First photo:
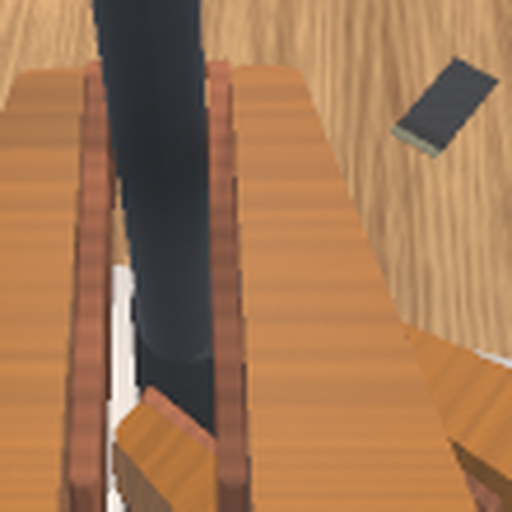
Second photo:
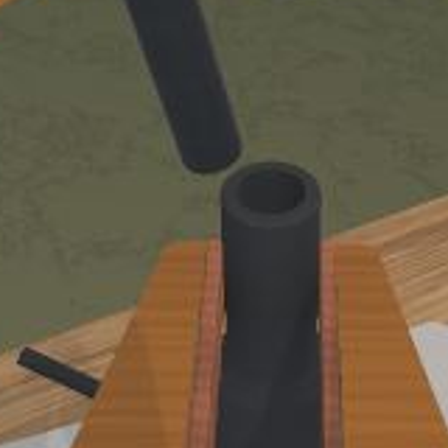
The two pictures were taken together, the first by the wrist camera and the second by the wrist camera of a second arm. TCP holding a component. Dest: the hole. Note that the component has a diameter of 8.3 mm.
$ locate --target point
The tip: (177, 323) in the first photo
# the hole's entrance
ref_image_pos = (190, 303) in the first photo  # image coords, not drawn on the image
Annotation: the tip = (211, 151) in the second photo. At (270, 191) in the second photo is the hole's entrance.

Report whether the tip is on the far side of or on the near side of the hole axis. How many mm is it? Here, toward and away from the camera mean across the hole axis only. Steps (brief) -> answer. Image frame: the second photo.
The second photo: tip at (211, 151), hole at (270, 191)
The first photo: tip at (177, 323), hole at (190, 303)
Let g be the gap along the axis, d the offset away from the second photo's camera, and s the offset to the right in the second photo
s ≈ -7.9 mm
In the second photo it looks 5.3 mm out along the axis: 0.77 g + 0.64 d + 0.02 s = 5.3
In the first photo it looks -1.5 mm across the axis (right is positive): -0.8 d + 0.61 s = -1.5
Solving: g = 10.5 mm, d = -4.1 mm
Final answer: near side, 4.1 mm

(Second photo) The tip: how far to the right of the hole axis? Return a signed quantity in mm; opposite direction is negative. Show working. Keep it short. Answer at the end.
Tip at (211, 151), hole at (270, 191)
Gap along the axis ≈ 10.5 mm
Pushed straight in, it lands at (214, 211)
Its miss has a component of 56.6 px left
Scale that way ≈ 7.2 px/mm
Offset = 56.6 / 7.2 = 7.9 mm
Final answer: -7.9

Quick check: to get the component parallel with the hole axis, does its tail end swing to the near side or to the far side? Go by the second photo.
far side

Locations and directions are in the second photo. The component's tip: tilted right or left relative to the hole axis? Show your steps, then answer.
Tip at (211, 151)
20 mm back along its center line: (174, 36)
If it were straight, that would be at (206, 20)
The difference has a component of 31.8 px left
At about 8.27 px/mm, that's 31.8 / 8.27 = 3.8 mm
Its tail end leans asin(3.8 / 20) = 11° that way, so its tip points right
Final answer: right
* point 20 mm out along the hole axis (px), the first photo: (186, 205)
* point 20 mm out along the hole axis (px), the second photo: (269, 72)
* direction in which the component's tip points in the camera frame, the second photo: [0.19, 0.76, 0.62]
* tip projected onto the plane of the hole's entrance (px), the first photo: (179, 372)
